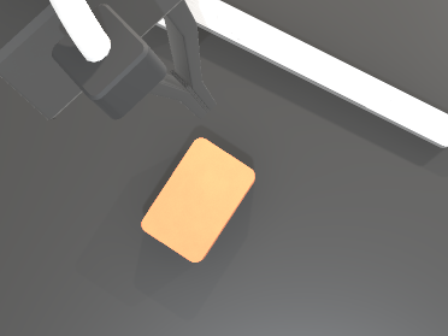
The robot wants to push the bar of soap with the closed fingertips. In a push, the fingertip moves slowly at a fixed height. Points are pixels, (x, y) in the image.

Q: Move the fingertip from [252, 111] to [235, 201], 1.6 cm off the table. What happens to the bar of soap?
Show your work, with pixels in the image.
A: In the image, it goes mostly down.
The center of mass is at [199, 200].
The push's line passes right of the center of mass.
Pushing down, right of the center of mass, turns it clockwise.
Answer: It slides, and turns clockwise by about 15° (seen from above).
